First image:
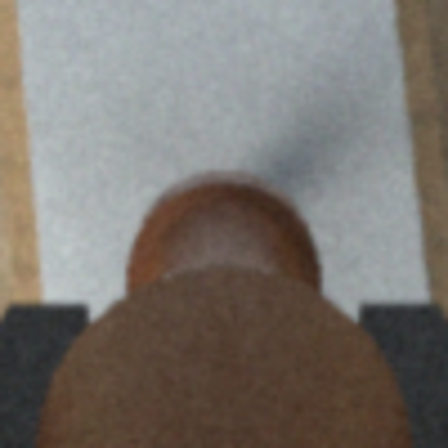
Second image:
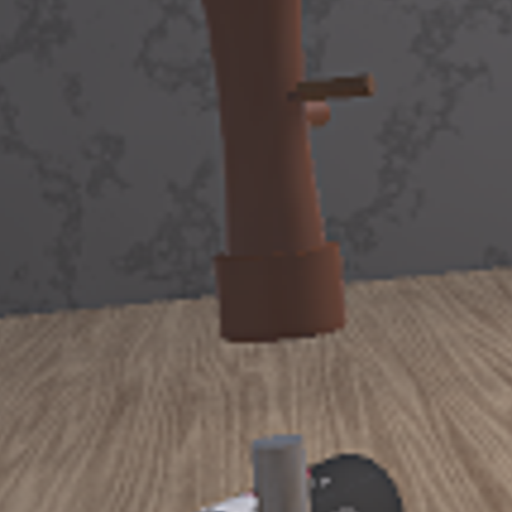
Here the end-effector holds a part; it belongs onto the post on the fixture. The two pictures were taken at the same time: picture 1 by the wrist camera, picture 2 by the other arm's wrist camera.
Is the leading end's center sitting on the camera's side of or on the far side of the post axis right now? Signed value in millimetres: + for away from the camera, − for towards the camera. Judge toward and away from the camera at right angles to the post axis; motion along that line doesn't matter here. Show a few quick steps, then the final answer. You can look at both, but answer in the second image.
Leading end at (284, 332), post at (277, 440)
Gap along the axis ≈ 13.5 mm
Pushed straight on, it lands at (295, 443)
Its miss has a component of 4.4 px towards the camera
Scale that way ≈ 1.71 px/mm
Offset = 4.4 / 1.71 = 2.6 mm
Answer: -2.6
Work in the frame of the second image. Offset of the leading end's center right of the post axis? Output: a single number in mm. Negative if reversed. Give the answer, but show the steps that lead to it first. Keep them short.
Leading end at (284, 332), post at (277, 440)
Gap along the axis ≈ 13.5 mm
Pushed straight on, it lands at (295, 443)
Its miss has a component of 17.6 px right
Scale that way ≈ 8.23 px/mm
Offset = 17.6 / 8.23 = 2.1 mm
Answer: 2.1
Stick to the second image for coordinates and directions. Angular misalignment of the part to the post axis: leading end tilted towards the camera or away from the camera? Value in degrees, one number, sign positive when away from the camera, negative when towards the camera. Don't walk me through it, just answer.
-1
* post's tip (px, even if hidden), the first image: (260, 253)
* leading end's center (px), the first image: (223, 263)
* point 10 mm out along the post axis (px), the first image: (262, 270)
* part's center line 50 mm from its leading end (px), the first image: (223, 400)
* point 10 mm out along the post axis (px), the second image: (269, 359)
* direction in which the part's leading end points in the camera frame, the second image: [0.09, 0.99, 0.11]
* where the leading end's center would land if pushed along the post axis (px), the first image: (225, 242)
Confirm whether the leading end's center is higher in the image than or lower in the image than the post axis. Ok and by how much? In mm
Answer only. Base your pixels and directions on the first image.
higher, 1.0 mm
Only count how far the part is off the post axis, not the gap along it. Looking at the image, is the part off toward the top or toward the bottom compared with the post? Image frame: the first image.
It's off toward the top of the image.
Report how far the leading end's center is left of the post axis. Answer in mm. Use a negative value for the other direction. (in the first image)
3.2
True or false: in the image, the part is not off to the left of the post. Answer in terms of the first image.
False
